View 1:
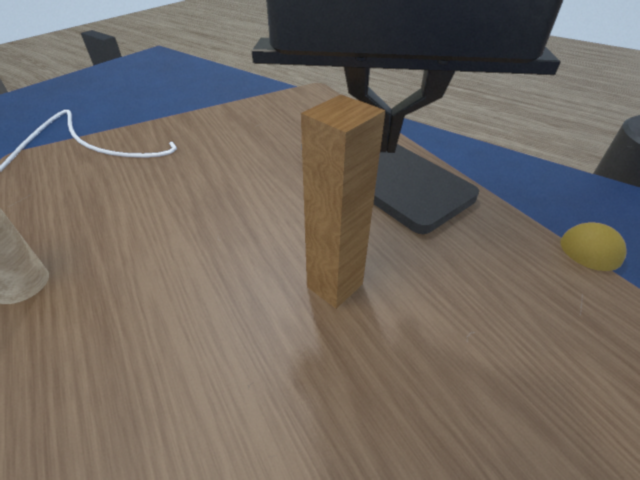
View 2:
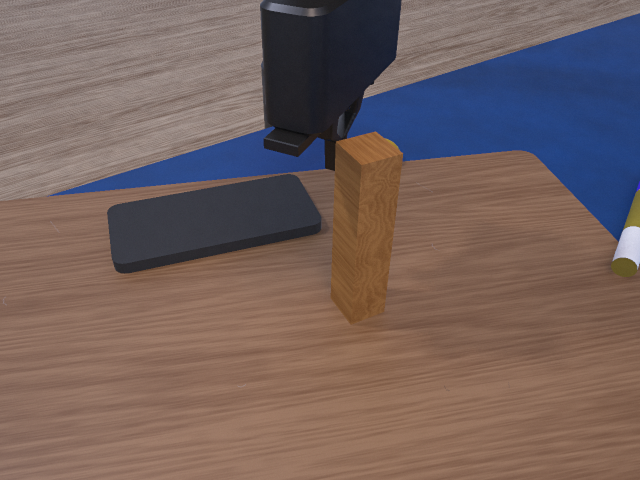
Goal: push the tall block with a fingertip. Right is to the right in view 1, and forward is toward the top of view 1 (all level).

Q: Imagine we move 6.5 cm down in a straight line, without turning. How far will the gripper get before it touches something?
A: About 1.3 cm
